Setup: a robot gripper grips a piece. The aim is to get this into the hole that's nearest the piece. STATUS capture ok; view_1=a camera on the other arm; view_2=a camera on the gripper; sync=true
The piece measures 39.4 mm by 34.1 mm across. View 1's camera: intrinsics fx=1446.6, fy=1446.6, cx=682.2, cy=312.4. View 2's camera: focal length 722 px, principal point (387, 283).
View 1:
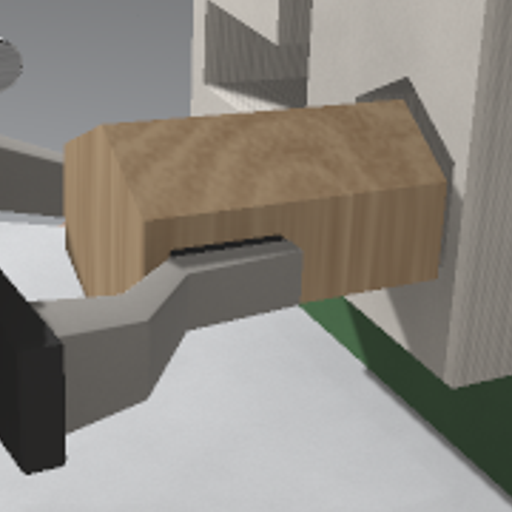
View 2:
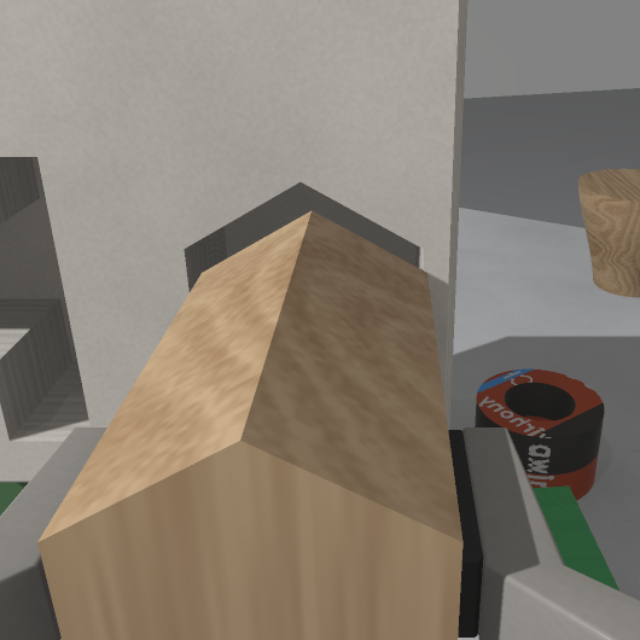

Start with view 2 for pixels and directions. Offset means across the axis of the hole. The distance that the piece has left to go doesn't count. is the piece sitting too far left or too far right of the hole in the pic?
too far right

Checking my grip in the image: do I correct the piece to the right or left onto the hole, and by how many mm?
Left, 2.2 mm

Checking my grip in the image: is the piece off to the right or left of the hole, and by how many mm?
Right, 2.2 mm

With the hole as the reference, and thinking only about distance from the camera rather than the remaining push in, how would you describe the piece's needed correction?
Closer to the camera

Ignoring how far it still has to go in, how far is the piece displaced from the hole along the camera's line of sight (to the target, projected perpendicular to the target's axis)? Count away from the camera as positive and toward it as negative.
+2.2 mm

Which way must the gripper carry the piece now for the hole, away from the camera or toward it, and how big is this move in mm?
Toward the camera, 2.2 mm.
